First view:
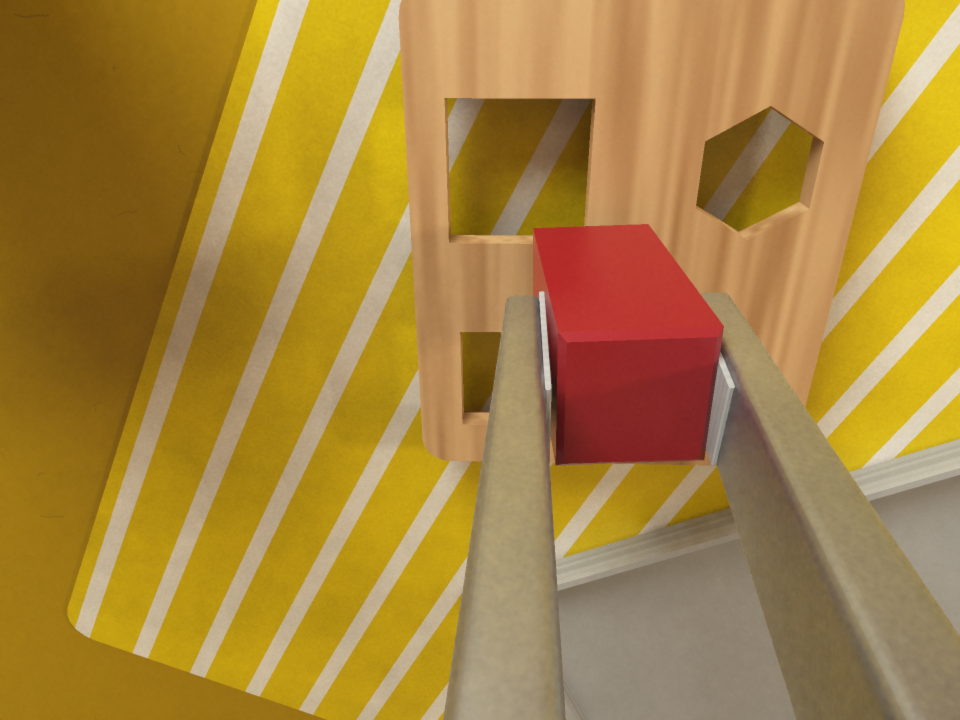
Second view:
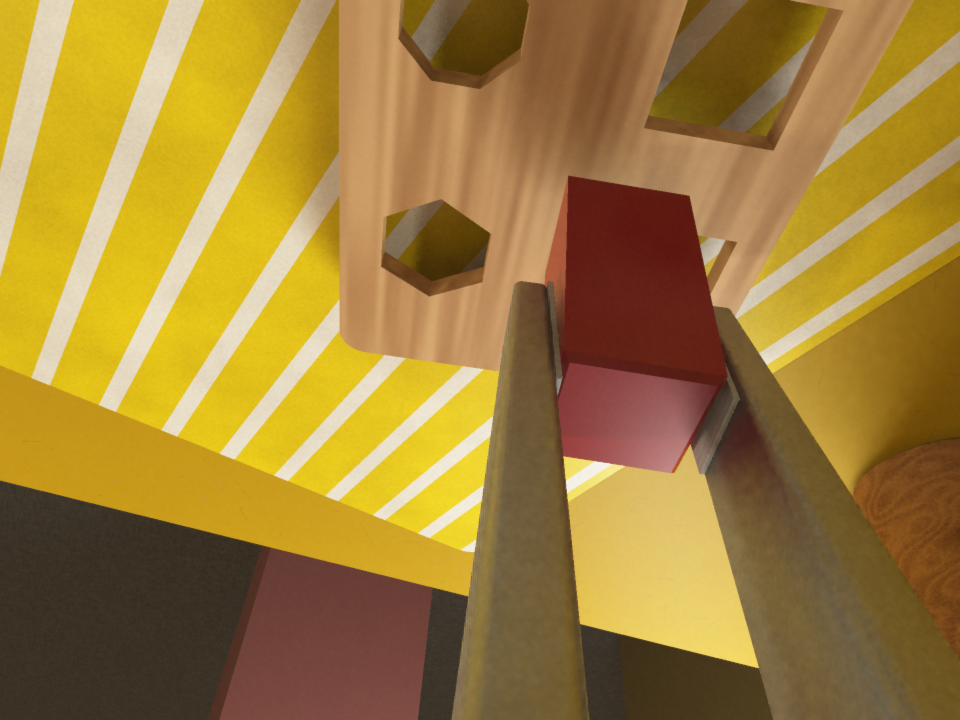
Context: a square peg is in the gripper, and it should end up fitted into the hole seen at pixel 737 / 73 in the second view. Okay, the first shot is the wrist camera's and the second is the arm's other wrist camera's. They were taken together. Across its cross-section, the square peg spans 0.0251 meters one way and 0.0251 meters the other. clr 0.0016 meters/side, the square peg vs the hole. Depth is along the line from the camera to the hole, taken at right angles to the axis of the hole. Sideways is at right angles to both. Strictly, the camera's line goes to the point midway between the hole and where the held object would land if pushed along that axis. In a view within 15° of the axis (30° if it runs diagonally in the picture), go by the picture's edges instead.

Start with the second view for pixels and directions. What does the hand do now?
Swing the square peg's back end 2.1 degrees right, pivoting on its tip. Shift the square peg 31.6 mm right and 19.5 mm toward the camera. Then push it straight in.

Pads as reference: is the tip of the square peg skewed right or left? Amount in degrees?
right, 2.9 degrees
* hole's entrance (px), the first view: [514, 380]
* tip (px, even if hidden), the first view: [587, 277]
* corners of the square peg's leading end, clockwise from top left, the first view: [538, 231], [641, 227], [634, 321], [537, 324]
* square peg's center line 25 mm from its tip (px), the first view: [606, 325]
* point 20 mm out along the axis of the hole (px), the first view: [514, 422]
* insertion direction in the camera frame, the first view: [0.03, -0.47, 0.88]
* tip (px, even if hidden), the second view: [613, 233]
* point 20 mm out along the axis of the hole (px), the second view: [760, 121]
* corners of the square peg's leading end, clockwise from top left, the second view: [572, 178], [681, 196], [649, 281], [551, 266]
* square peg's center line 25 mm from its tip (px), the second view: [617, 307]
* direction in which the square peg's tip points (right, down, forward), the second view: [0.10, -0.70, 0.71]
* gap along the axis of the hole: 11.1 mm
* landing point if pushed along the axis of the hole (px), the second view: [609, 204]
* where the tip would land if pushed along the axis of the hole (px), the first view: [583, 261]

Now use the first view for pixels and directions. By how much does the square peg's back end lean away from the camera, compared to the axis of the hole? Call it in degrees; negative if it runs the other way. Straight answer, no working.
0.9

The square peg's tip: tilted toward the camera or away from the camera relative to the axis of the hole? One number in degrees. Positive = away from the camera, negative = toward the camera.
-0.9
